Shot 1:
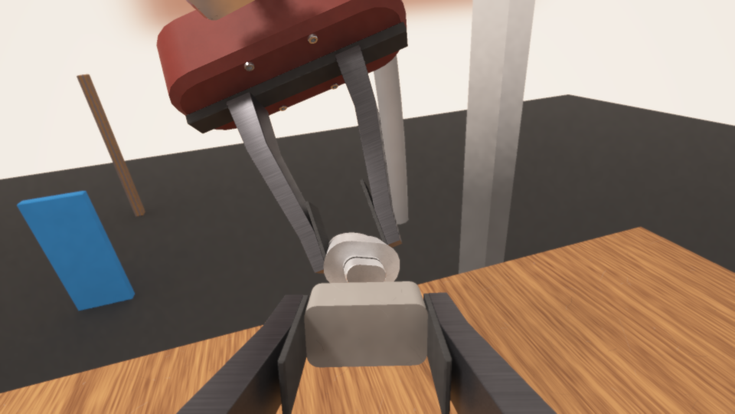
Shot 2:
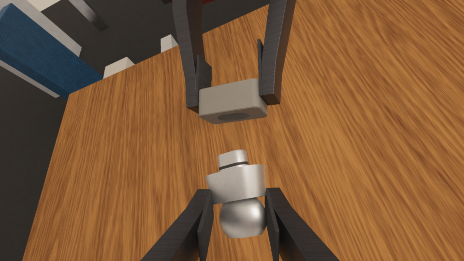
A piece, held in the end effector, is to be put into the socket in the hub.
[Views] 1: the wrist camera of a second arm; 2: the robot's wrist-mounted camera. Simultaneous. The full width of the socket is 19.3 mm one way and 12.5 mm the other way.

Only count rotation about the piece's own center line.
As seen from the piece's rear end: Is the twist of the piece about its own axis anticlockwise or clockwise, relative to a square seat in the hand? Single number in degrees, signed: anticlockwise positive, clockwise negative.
30.3
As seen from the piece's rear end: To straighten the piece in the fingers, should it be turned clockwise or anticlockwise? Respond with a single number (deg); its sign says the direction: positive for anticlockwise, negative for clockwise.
-30.3
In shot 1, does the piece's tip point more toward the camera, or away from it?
toward
